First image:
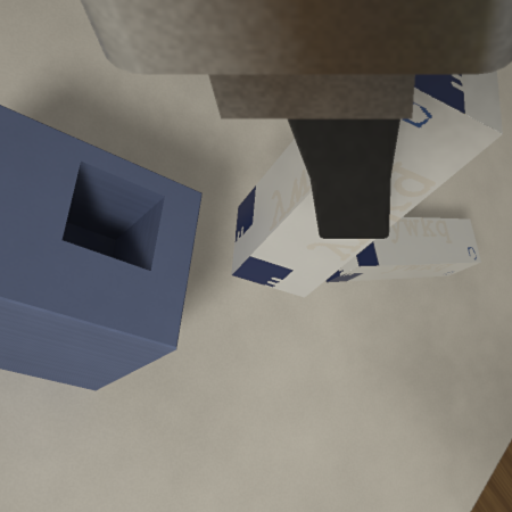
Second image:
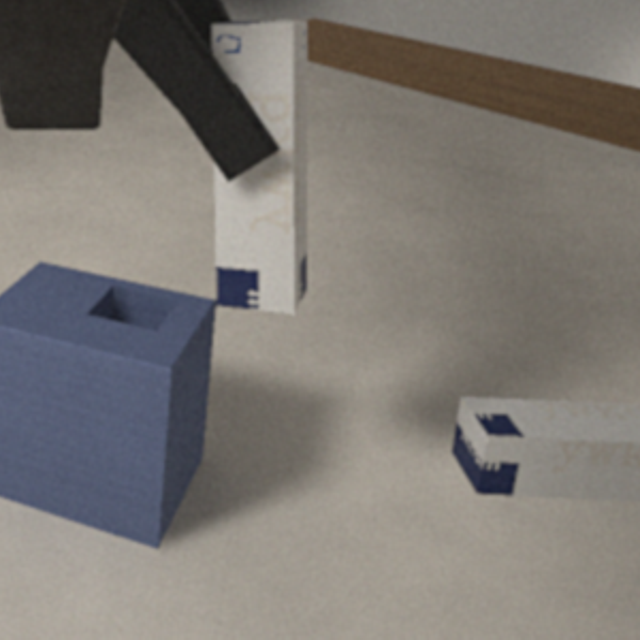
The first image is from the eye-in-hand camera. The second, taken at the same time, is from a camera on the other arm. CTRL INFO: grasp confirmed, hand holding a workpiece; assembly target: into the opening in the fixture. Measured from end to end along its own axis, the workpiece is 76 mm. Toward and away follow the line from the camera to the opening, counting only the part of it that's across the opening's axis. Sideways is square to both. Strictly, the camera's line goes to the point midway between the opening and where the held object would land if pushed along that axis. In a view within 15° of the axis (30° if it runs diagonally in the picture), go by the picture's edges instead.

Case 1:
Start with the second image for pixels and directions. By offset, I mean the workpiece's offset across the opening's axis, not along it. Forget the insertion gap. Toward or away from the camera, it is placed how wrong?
Too much toward the camera

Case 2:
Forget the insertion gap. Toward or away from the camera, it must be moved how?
Away from the camera

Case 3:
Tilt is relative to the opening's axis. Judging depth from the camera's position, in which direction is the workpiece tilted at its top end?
Away from the camera's position

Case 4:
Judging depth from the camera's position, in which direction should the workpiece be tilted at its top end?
Toward the camera's position

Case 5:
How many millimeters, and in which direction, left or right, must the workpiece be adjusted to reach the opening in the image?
36 mm, left
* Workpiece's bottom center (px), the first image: (271, 252)
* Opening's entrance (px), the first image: (116, 216)
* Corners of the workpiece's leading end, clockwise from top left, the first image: (238, 206), (307, 231), (304, 297), (231, 275)
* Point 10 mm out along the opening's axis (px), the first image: (132, 201)
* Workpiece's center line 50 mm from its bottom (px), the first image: (377, 146)
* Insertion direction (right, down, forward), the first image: [-0.65, 0.23, 0.72]
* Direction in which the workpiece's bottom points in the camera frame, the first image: [-0.56, 0.34, 0.75]
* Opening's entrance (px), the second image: (133, 306)
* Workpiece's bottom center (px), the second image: (262, 297)
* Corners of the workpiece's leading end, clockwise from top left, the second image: (234, 282), (307, 289), (294, 314), (216, 306)
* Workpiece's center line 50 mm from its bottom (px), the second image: (261, 119)
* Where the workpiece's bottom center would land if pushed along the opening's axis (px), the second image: (259, 334)
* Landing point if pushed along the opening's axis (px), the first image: (249, 265)

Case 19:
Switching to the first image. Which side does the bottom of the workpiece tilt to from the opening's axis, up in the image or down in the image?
Down
